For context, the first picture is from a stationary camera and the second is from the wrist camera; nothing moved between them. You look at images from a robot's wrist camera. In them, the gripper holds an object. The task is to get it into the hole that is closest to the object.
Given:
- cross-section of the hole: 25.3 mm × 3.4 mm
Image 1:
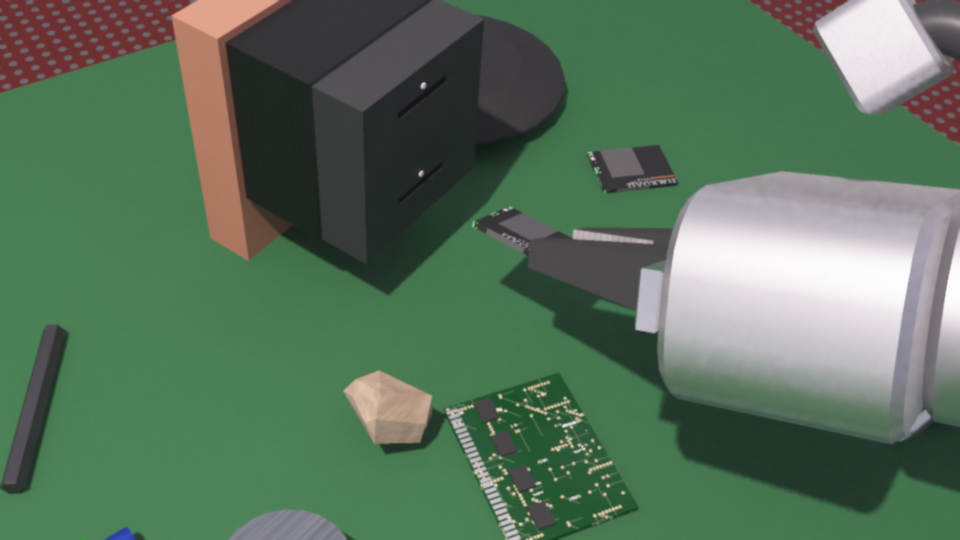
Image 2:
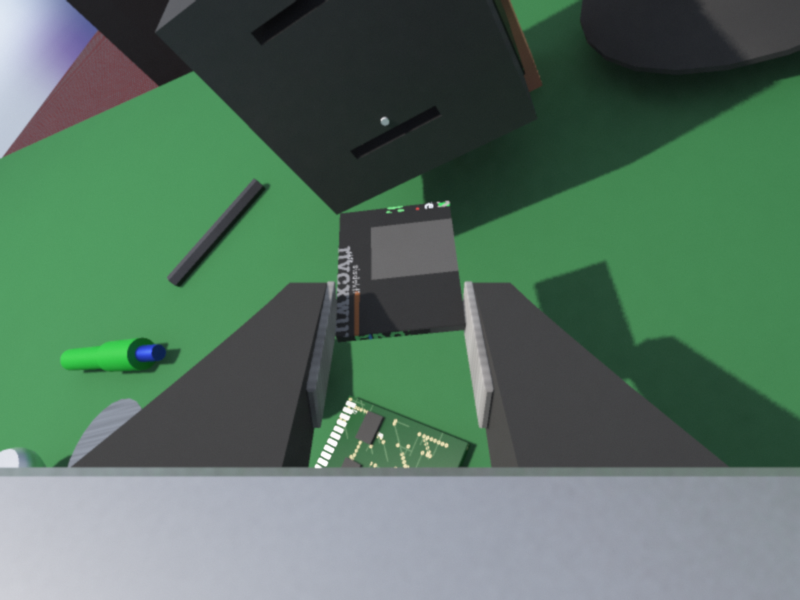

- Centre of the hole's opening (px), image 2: (394, 133)
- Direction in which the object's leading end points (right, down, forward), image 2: [-0.04, -0.81, 0.58]
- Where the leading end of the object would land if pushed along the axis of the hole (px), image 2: (390, 128)
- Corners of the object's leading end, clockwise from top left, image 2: (339, 212), (448, 200), (449, 207), (341, 219)
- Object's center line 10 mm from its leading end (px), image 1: (516, 229)
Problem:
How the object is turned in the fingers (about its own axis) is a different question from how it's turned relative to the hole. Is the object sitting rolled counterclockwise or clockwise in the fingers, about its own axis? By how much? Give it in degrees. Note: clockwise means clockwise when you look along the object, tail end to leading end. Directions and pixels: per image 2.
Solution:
7° counterclockwise
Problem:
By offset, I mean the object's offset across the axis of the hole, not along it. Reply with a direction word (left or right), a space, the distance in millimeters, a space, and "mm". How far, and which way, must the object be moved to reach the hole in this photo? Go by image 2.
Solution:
right 0.9 mm
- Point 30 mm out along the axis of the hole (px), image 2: (399, 219)
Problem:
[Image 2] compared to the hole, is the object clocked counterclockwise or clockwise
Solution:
clockwise
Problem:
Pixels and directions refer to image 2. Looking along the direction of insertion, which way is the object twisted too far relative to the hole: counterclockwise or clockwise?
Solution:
clockwise
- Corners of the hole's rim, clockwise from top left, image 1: (397, 199), (442, 160), (442, 168), (397, 207)
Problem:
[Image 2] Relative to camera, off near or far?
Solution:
Near
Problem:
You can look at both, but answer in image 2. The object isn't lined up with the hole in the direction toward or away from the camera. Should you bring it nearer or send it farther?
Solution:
Farther
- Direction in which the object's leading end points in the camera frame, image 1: [-0.82, -0.45, 0.36]
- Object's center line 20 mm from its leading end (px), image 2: (398, 282)
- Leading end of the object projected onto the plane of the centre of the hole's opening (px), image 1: (420, 179)
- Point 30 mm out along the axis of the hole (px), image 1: (493, 221)
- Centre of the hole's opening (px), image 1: (420, 183)
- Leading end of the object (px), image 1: (491, 215)
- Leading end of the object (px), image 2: (394, 209)
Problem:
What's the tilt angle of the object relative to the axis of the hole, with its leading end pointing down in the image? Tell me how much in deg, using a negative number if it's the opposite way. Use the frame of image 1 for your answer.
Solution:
0
